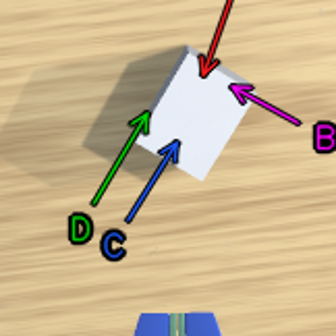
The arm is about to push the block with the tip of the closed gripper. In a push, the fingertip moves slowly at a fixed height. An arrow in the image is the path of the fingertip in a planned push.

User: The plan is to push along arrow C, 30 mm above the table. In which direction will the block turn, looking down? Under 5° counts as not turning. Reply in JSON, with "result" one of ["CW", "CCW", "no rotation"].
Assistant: {"result": "no rotation"}
